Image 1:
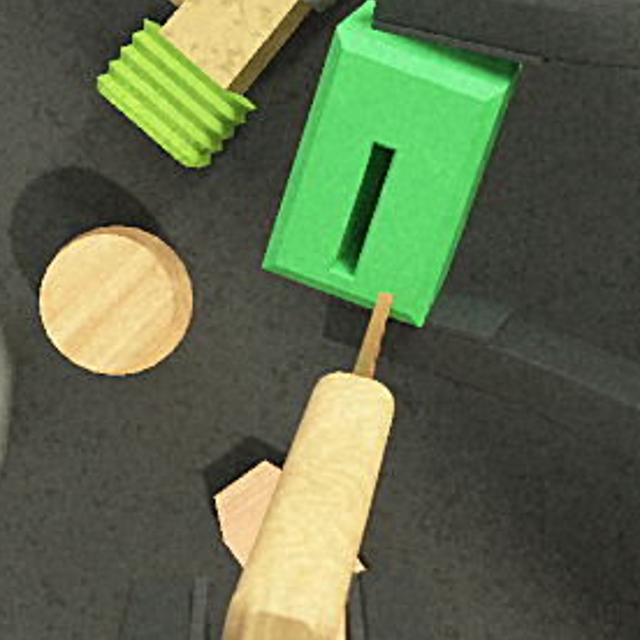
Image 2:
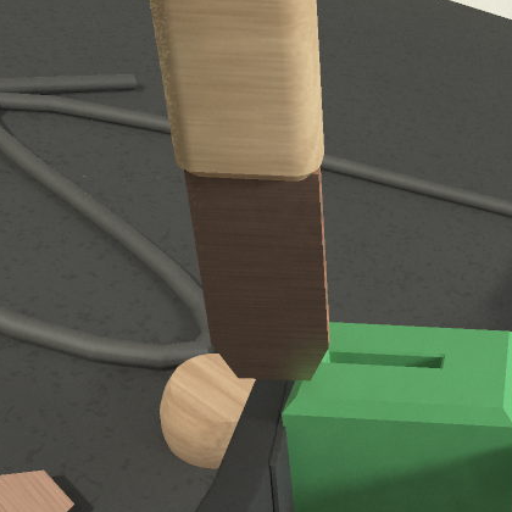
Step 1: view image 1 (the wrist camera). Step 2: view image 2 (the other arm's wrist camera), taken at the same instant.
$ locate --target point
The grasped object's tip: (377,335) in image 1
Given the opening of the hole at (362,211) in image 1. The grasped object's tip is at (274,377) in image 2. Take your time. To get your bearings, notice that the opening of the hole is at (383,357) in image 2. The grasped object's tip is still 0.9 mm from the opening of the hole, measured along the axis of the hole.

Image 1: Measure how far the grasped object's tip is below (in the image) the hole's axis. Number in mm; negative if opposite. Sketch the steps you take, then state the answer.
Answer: Tip at (377,335), hole at (362,211)
Gap along the axis ≈ 0.9 mm
Pushed straight in, it lands at (378,333)
Its miss has a component of 121.3 px down in the image
Scale that way ≈ 6.4 px/mm
Offset = 121.3 / 6.4 = 19.0 mm
=> 19.0
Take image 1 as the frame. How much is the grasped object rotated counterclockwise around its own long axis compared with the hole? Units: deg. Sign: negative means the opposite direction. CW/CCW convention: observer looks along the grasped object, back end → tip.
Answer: 5
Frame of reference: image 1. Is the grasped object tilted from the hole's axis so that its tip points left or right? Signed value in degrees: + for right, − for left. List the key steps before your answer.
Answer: Tip at (377,335)
50 mm back along its center line: (334,471)
If it were straight, that would be at (298,479)
The difference has a component of 36.3 px right
At about 8.06 px/mm, that's 36.3 / 8.06 = 4.5 mm
Its back end leans asin(4.5 / 50) = 5° that way, so its tip points left
=> -5
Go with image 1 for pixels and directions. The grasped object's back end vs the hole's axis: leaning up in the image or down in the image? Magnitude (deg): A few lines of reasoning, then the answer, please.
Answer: Tip at (377,335)
50 mm back along its center line: (334,471)
If it were straight, that would be at (298,479)
The difference has a component of 9.8 px up in the image
At about 7.48 px/mm, that's 9.8 / 7.48 = 1.3 mm
Its back end leans asin(1.3 / 50) = 1° that way, so its tip points down in the image
=> up, 1 degree
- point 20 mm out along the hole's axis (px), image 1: (333,252)
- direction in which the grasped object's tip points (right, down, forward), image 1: [0.08, -0.31, 0.95]
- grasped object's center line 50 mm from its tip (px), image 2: (246,112)
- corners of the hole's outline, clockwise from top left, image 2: (328,349), (442,355), (440,366), (324,360)
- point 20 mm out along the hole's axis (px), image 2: (378,261)
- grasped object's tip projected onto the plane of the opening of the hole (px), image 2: (275,381)
